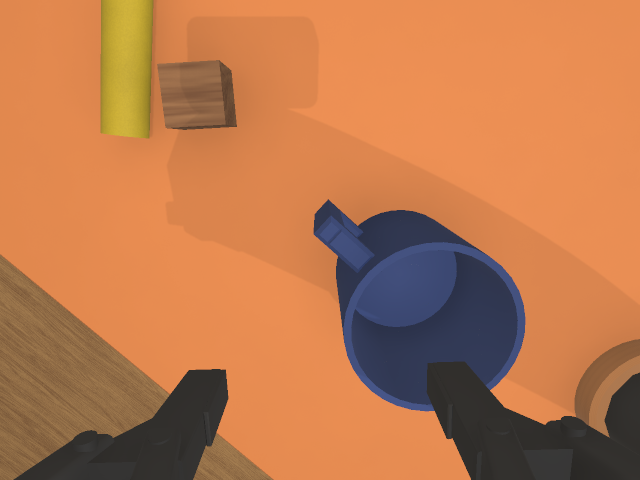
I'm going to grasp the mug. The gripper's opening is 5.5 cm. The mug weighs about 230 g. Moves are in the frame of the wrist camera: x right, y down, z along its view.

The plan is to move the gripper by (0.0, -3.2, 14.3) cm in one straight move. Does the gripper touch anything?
Yes.

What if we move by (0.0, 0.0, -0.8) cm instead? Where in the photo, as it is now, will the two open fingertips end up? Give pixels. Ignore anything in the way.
(220, 394) and (434, 387)

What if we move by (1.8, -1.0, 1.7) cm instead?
(295, 334) and (469, 329)
